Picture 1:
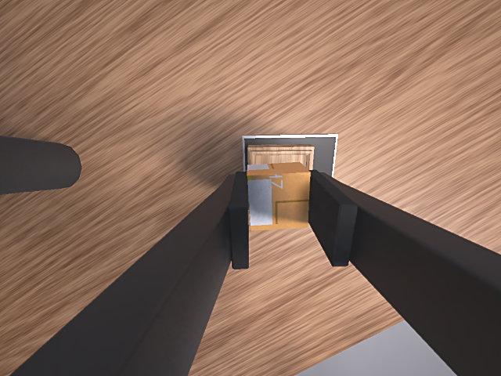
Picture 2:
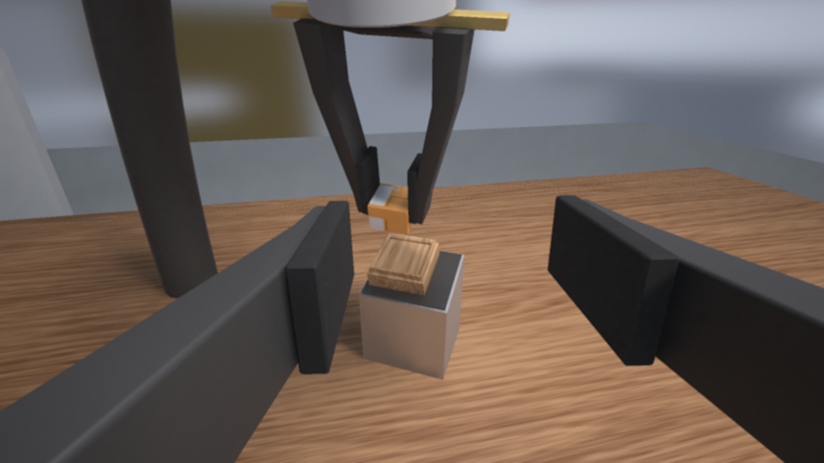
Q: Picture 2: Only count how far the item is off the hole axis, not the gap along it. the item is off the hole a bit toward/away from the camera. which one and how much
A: away, 7.2 mm
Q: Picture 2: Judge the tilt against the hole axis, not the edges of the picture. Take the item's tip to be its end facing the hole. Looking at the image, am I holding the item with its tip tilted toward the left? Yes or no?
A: Yes
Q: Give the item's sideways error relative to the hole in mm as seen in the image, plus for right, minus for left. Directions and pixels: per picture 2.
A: -3.2 mm
